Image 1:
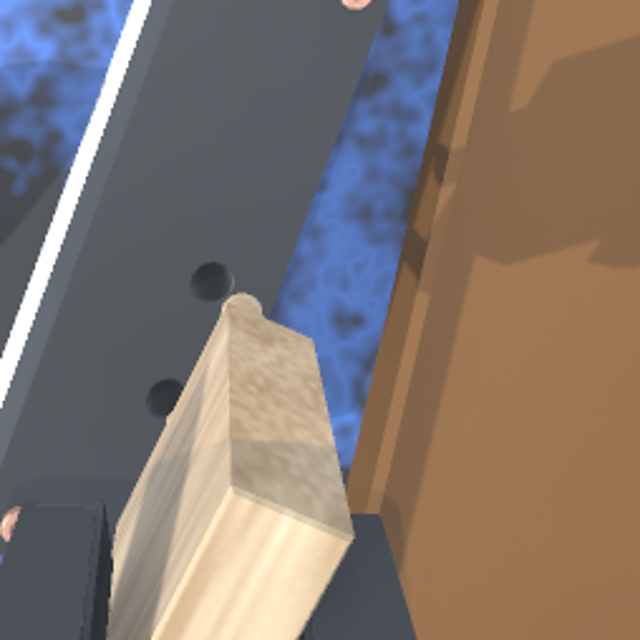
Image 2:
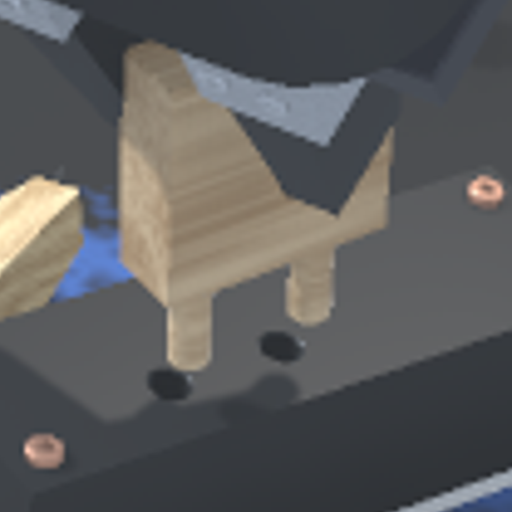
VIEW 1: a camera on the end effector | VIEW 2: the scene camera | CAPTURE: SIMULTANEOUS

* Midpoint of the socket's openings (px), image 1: (190,341)
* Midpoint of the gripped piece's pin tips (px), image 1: (213,366)
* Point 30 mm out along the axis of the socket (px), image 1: (224,458)
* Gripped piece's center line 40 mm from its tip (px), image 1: (210,598)
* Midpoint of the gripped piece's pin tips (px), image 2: (249,337)
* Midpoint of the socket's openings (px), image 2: (226,365)
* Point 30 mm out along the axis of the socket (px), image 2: (275,188)
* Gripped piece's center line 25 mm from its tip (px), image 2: (256,181)
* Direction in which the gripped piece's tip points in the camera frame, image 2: [0.03, 0.68, 0.73]
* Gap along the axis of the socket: 7 mm
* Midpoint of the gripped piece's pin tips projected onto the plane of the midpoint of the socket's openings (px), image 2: (238,376)
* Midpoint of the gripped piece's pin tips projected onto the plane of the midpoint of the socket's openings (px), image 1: (206,344)

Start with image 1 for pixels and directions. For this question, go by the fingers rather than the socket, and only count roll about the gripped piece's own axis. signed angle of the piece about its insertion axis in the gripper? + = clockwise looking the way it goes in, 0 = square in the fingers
+23°

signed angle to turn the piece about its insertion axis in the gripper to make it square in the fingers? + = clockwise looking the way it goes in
-23°

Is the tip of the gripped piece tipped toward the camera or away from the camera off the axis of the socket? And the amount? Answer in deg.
Toward, 1°

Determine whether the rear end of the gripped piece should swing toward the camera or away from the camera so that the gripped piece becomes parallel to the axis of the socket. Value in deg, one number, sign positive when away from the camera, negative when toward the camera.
-1

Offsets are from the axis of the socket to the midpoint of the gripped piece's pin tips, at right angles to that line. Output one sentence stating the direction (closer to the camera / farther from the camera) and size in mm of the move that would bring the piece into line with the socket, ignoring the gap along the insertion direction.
Move it 1 mm closer to the camera.

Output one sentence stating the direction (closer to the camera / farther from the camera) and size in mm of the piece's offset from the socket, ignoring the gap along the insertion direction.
The piece is 1 mm farther from the camera.

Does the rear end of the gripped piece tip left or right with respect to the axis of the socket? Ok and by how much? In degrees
Left, 10°

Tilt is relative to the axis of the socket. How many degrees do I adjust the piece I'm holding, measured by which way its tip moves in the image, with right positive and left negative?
-10°

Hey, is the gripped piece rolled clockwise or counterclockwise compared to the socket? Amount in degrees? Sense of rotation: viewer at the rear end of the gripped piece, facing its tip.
Clockwise, 4°

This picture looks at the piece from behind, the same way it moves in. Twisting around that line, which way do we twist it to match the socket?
Counterclockwise.

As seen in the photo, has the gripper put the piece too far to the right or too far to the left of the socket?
It has put it too far to the right.

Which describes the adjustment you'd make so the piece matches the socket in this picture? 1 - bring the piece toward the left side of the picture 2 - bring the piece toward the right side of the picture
1
